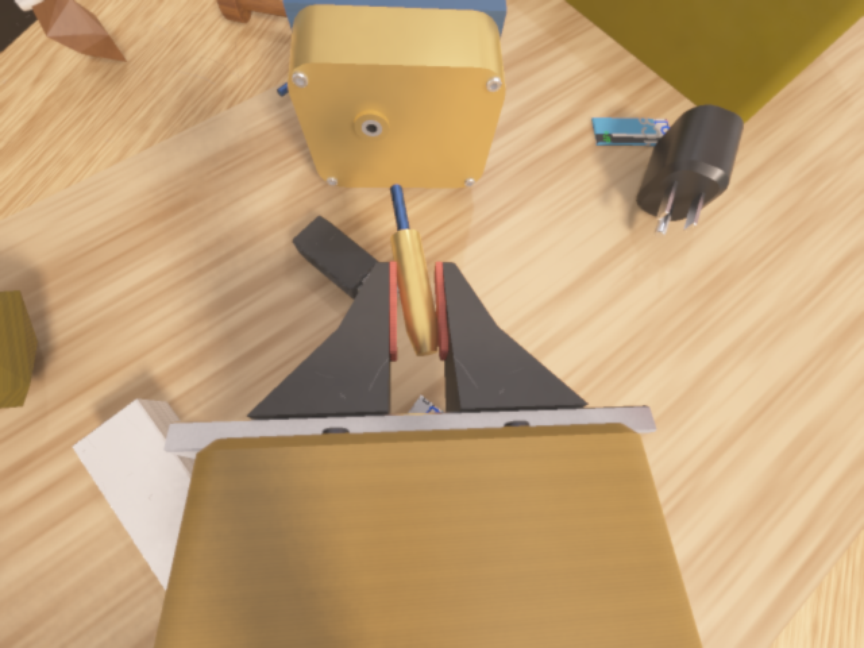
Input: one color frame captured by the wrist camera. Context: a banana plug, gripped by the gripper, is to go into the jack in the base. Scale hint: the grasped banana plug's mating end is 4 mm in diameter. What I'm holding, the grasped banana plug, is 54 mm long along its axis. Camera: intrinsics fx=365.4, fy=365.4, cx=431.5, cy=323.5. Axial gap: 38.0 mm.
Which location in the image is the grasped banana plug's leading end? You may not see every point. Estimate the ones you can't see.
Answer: (395, 186)
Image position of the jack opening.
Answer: (371, 128)
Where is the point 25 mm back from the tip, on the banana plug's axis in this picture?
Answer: (409, 258)
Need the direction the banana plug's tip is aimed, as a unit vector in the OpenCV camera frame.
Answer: [-0.19, -0.95, 0.26]
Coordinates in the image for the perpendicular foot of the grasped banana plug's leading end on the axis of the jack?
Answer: (370, 215)
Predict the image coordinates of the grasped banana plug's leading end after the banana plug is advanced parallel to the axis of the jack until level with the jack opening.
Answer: (394, 91)
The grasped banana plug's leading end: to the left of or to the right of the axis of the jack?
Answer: right
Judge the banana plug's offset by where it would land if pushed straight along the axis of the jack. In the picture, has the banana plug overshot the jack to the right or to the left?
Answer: It has overshot to the right.
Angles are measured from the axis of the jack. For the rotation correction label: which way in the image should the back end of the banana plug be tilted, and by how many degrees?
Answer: Left, 9°
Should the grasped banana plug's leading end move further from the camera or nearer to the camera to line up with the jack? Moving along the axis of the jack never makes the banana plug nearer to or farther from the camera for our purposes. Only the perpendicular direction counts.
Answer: further
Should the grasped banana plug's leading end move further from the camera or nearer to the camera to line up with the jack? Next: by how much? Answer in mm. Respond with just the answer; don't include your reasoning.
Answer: further, 16.8 mm
